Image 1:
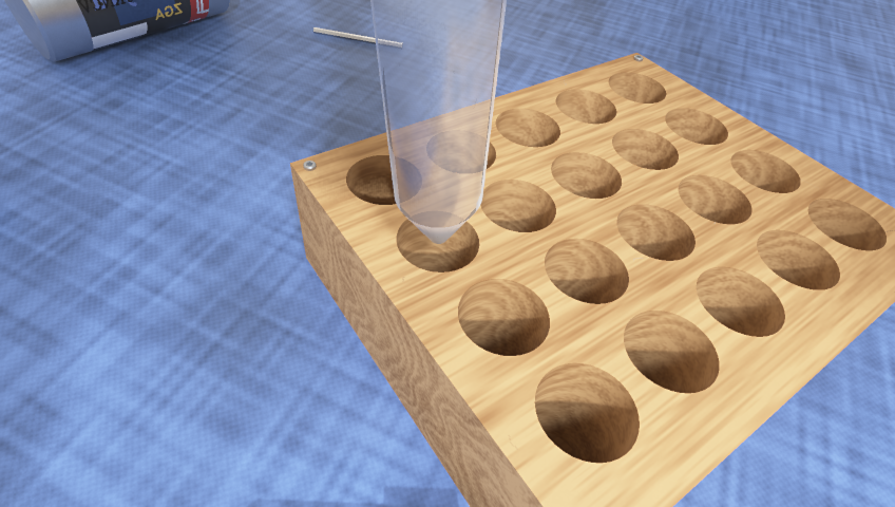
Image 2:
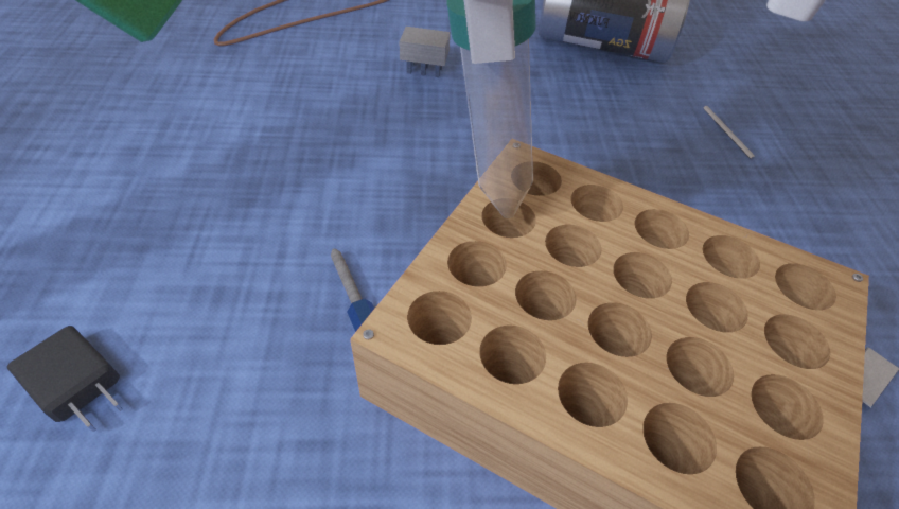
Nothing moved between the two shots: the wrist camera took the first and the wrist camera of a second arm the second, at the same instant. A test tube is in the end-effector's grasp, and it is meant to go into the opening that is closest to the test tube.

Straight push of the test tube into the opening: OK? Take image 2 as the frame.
Not yet. Swing the test tube's top 11° right and 2° away from the camera, pivoting on its lower end. Then push it straight in.
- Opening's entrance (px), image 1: [438, 240]
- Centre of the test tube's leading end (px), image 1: [438, 235]
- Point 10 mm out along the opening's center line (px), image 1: [440, 218]
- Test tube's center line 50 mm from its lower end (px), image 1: [438, 123]
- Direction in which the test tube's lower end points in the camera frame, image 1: [0.00, 0.50, 0.86]
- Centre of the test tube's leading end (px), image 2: [508, 213]
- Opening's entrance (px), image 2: [508, 217]
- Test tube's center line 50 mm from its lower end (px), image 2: [501, 134]
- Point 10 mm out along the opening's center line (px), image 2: [511, 203]
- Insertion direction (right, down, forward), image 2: [-0.06, 0.64, 0.77]
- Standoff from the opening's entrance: 3 mm
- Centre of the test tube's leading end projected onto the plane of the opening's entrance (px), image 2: [507, 217]
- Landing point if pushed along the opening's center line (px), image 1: [437, 241]
